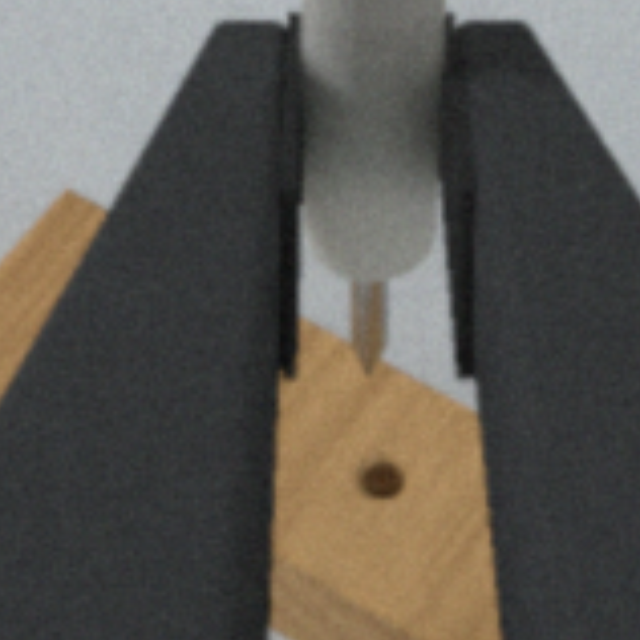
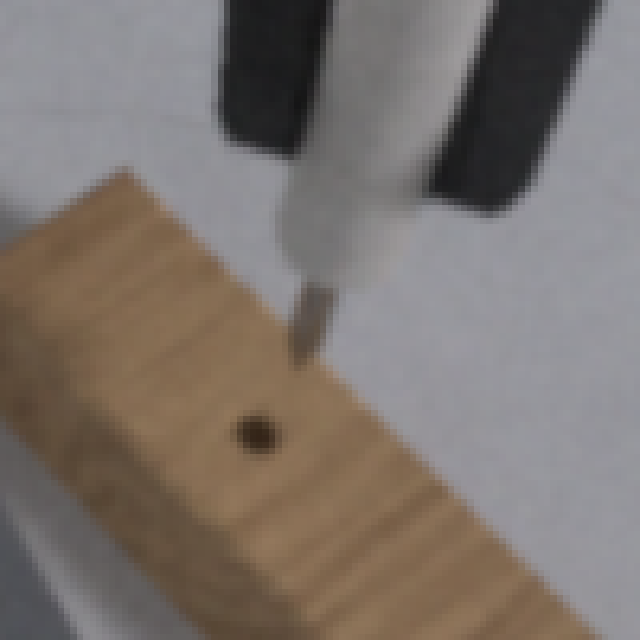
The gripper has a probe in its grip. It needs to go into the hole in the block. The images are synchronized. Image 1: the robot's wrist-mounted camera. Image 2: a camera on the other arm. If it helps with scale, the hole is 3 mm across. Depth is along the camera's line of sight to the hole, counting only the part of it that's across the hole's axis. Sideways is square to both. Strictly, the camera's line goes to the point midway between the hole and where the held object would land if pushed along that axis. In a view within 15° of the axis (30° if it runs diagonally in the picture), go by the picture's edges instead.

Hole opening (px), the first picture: [383, 477]
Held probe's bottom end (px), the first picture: [368, 373]
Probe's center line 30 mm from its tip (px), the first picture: [372, 85]
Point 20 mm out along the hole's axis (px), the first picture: [368, 306]
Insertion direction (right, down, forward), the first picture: [0.06, 0.69, 0.72]
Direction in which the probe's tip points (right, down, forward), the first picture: [0.00, 0.70, 0.72]
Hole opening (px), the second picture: [256, 430]
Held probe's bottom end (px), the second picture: [295, 368]
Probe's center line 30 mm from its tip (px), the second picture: [379, 113]
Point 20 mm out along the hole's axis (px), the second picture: [324, 277]
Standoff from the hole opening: 10.6 mm
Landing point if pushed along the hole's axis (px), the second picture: [260, 447]
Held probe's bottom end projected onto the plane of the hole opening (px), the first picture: [376, 461]

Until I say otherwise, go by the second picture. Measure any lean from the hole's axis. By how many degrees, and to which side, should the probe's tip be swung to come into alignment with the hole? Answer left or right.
3 degrees, left

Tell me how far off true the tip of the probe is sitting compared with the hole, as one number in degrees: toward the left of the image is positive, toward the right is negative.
-3°

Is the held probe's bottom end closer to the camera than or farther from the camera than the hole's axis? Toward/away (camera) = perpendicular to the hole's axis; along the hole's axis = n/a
Closer

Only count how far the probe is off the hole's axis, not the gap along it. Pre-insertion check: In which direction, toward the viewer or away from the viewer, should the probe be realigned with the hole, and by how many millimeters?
Away from the viewer, 1.1 mm

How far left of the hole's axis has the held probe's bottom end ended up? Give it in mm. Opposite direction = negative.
-0.7

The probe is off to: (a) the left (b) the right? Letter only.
b

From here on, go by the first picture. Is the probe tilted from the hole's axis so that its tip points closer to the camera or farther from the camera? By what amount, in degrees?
0°

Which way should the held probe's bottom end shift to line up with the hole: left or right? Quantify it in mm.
Right, 0.4 mm
